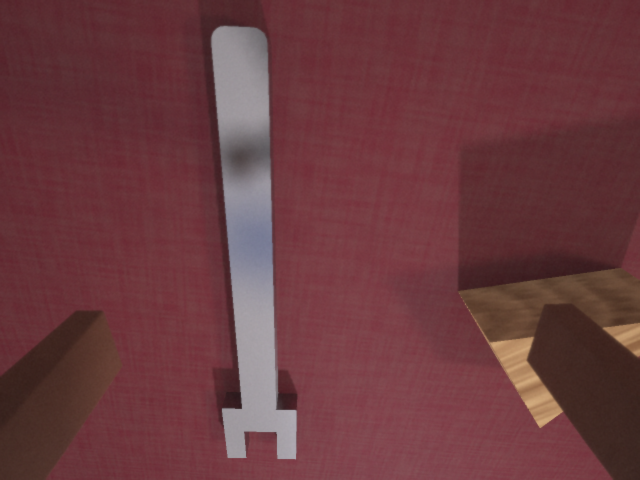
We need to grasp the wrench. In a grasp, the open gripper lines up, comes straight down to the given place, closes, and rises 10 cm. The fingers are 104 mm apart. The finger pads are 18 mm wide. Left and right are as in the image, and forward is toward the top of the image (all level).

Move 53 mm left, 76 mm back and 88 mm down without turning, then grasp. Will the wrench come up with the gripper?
Yes.

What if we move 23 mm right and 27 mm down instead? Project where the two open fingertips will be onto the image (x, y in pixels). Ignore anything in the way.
(232, 280) and (561, 275)

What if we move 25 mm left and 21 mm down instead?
(68, 291) and (413, 286)
